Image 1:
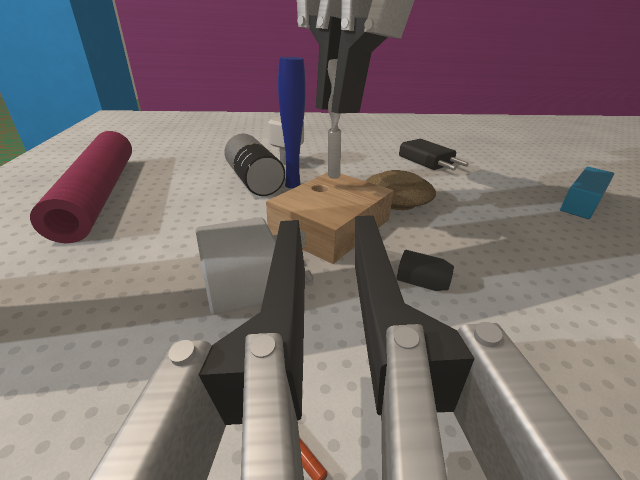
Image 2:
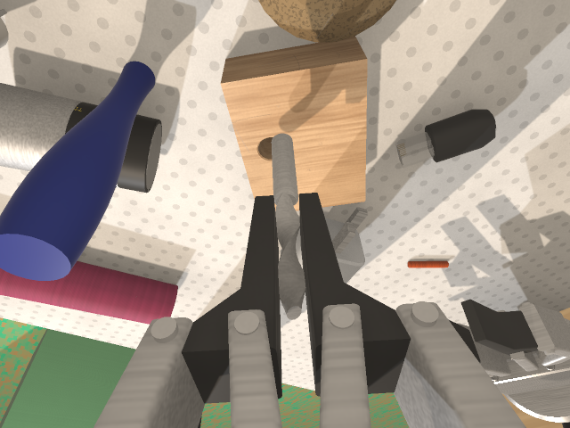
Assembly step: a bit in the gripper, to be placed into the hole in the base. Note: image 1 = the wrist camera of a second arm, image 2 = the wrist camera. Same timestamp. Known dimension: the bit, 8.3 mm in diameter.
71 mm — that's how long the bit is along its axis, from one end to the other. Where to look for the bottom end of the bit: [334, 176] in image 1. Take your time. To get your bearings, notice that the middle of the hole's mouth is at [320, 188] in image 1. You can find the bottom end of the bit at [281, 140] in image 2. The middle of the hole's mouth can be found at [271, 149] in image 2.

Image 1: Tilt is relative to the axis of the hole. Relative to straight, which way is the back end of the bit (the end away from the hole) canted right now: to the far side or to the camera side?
Camera side
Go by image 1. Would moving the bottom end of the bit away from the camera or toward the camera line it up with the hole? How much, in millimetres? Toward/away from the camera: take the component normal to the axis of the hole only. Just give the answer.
3.4 mm toward
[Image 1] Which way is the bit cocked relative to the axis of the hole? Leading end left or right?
right
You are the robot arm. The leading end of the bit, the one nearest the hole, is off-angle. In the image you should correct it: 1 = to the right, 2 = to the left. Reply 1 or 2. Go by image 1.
2
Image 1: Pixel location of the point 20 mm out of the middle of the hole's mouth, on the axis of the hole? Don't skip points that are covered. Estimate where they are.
[321, 159]
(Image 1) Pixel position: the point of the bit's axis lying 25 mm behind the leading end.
[334, 140]
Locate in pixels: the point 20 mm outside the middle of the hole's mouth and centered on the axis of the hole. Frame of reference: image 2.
[271, 179]
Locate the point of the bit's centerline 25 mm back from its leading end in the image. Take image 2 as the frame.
[285, 186]
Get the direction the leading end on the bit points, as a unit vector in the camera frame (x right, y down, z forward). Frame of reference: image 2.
[-0.05, -0.76, 0.65]
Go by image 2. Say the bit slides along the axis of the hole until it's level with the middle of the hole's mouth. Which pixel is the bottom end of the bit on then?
[281, 130]
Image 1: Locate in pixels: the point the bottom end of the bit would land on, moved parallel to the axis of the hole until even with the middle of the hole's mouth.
[333, 186]
